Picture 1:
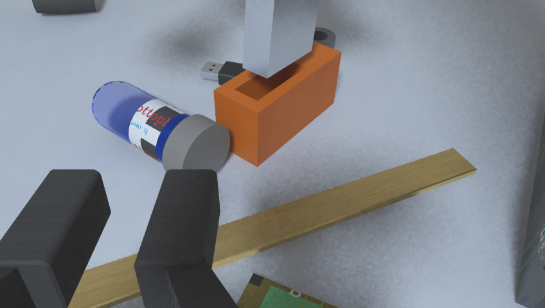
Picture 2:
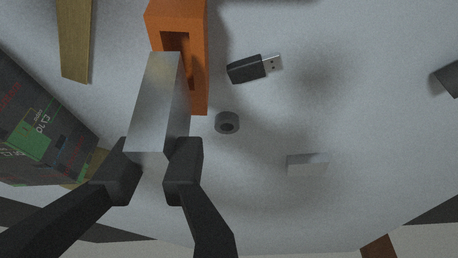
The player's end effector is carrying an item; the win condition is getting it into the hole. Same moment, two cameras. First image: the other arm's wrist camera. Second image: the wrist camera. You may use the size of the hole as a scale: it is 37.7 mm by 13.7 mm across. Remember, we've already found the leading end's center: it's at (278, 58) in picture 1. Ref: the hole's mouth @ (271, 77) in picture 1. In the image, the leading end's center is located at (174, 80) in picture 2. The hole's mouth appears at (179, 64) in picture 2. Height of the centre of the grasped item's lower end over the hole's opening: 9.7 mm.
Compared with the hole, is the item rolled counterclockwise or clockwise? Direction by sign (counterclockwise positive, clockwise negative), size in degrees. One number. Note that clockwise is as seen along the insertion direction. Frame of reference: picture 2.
3
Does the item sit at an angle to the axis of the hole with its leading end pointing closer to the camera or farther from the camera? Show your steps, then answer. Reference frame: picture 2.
Leading end at (174, 80)
30 mm back along its center line: (165, 130)
If it were straight, that would be at (164, 127)
The difference has a component of 3.2 px farther from the camera
At about 1.25 px/mm, that's 3.2 / 1.25 = 2.6 mm
Its tail end leans asin(2.6 / 30) = 5° that way, so its leading end points closer to the camera
=> closer
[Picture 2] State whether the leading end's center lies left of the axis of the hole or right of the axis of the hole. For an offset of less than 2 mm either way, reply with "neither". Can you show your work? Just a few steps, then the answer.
Leading end at (174, 80), hole at (179, 64)
Gap along the axis ≈ 9.7 mm
Pushed straight in, it lands at (176, 68)
Its miss has a component of 1.8 px left
Scale that way ≈ 1.92 px/mm
Offset = 1.8 / 1.92 = 0.9 mm
=> neither
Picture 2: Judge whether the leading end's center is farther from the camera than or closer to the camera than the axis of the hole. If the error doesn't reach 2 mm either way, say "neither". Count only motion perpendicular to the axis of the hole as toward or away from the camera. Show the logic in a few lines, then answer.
Picture 2: leading end at (174, 80), hole at (179, 64)
Picture 1: leading end at (278, 58), hole at (271, 77)
Let g be the gap along the axis, d the offset away from picture 2's camera, and s the offset to the right in picture 2
s ≈ -0.9 mm
In picture 2 it looks 8.5 mm out along the axis: 0.63 g + 0.77 d = 8.5
In picture 1 it looks 2.9 mm across the axis (right is positive): 0.81 d - 0.59 s = 2.9
Solving: g = 9.9 mm, d = 2.9 mm
=> farther
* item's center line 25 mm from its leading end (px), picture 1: (284, 5)
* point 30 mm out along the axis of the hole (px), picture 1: (273, 18)
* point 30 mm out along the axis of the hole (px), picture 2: (171, 106)
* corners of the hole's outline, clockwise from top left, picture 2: (159, 30), (188, 32), (194, 90), (172, 89)
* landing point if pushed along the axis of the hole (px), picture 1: (277, 76)
